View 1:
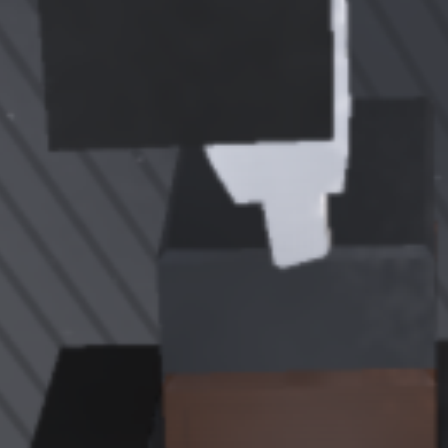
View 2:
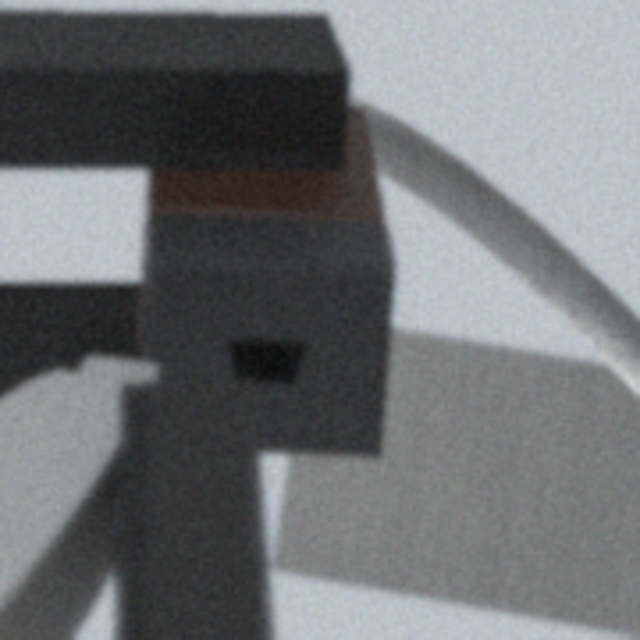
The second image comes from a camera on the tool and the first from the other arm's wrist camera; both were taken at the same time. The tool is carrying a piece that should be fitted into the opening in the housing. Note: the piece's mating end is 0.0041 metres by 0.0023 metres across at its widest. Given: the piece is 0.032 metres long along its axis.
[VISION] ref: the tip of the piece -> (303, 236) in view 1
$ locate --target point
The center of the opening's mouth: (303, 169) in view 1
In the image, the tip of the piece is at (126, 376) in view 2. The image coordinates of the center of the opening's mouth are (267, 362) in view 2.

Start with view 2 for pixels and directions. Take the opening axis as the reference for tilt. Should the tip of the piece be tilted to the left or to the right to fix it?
The tip should be tilted to the left.
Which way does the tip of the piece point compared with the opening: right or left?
Right
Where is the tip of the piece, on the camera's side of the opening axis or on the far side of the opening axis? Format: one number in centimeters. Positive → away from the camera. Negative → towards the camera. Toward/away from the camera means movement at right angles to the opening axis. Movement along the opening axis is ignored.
-0.02
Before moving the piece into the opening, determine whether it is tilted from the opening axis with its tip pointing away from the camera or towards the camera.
Away
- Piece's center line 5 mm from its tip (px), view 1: (289, 154)
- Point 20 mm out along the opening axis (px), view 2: (285, 566)
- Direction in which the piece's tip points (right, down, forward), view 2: [0.24, -0.15, 0.96]
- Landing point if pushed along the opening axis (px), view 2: (127, 364)
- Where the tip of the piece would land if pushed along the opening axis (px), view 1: (304, 264)
